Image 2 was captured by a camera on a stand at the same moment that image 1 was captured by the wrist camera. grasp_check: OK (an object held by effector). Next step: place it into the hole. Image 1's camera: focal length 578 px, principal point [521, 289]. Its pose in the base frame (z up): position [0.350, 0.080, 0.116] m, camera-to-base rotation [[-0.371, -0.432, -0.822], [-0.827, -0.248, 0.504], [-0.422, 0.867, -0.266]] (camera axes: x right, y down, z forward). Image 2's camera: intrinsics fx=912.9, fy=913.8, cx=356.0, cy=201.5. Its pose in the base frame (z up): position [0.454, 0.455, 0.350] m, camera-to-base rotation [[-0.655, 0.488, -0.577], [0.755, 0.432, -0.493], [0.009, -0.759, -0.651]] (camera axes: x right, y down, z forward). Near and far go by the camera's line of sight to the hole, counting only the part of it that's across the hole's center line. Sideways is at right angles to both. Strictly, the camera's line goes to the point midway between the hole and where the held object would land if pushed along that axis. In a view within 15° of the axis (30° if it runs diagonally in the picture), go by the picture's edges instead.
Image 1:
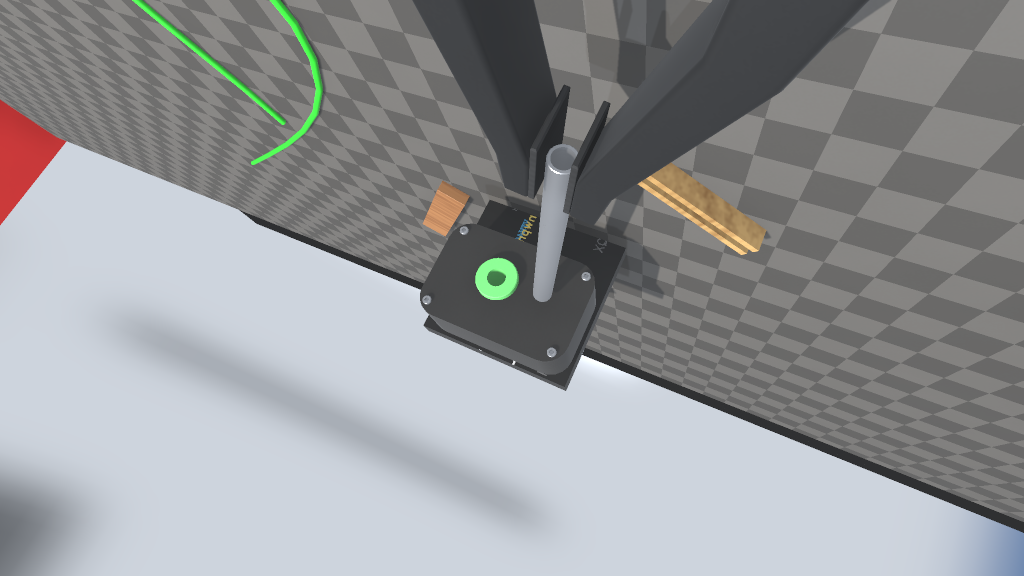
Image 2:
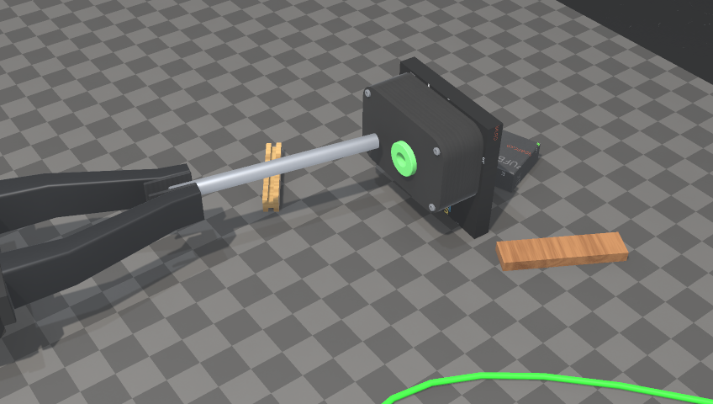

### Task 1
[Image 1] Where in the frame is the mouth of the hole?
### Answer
[496, 277]
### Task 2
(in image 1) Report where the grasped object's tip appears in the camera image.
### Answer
[542, 292]
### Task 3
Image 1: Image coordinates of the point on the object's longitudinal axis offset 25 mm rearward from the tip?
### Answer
[545, 274]
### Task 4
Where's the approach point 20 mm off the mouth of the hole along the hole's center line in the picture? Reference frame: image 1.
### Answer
[487, 259]
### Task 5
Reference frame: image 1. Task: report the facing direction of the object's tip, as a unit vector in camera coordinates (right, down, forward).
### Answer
[-0.01, 0.29, 0.96]
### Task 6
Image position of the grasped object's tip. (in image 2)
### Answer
[376, 140]
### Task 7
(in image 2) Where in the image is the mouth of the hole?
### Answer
[401, 159]
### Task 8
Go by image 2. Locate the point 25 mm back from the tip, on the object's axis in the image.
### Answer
[334, 151]
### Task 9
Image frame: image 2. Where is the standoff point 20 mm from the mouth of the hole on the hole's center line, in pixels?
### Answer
[370, 172]
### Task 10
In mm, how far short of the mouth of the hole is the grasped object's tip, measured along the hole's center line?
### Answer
0.8 mm
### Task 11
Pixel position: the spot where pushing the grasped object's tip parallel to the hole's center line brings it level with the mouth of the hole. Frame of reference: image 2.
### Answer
[377, 140]
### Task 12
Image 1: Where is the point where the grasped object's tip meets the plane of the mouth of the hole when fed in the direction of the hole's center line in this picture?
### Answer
[542, 293]
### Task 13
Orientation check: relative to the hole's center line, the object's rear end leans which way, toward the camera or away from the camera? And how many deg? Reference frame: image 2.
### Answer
7 degrees away
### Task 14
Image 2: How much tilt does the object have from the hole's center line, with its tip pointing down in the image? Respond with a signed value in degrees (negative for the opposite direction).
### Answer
6
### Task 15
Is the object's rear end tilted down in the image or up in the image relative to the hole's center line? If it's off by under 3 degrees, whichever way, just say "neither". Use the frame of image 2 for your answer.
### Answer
up
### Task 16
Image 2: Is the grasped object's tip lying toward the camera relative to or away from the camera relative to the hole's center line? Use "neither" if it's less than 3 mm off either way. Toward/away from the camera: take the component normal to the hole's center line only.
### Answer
away
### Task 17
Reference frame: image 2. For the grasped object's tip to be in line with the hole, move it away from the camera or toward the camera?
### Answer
toward
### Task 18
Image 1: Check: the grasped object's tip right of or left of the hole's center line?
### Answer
right
